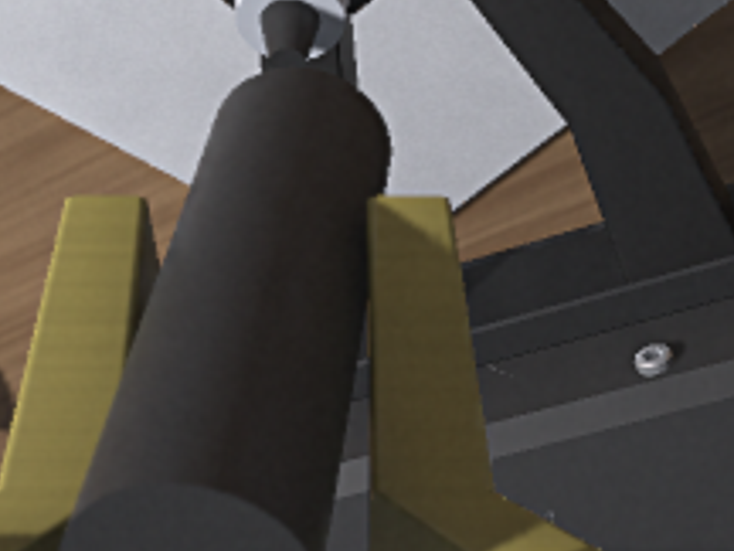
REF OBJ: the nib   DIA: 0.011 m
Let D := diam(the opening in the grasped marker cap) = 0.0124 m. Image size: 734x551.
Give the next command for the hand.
Tilt the grasped marker cap's rear end 6 deg to the right and 13 deg further from the camera, pivoting on its leading end. Move the grasped marker cap 1.7 mm to the left and 1.4 mm nearer to the camera. Then guide it straight on.
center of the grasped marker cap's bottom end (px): [302, 143]
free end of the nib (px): [287, 62]
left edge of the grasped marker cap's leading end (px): [213, 132]
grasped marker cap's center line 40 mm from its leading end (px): [211, 490]
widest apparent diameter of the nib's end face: 37 px
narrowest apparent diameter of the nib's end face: 27 px
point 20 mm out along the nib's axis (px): [274, 236]
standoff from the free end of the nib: 8.4 mm
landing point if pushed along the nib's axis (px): [306, 75]
